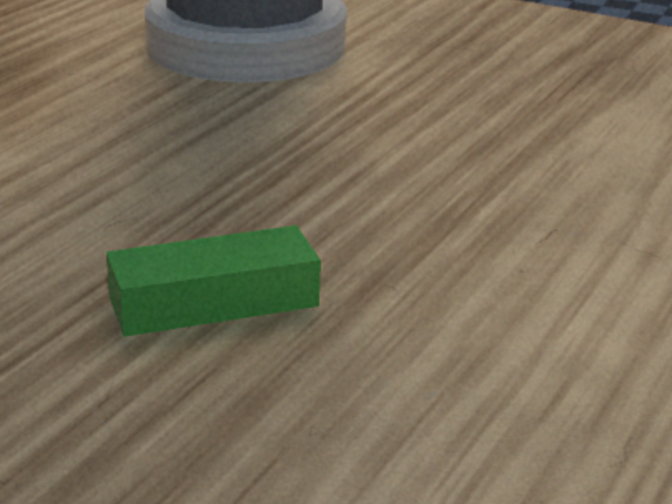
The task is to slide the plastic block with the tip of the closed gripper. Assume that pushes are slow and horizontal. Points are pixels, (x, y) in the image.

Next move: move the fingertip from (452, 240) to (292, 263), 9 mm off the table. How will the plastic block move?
It slides along with almost no turn.

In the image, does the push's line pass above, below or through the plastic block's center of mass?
Through it

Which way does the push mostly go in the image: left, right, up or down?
left
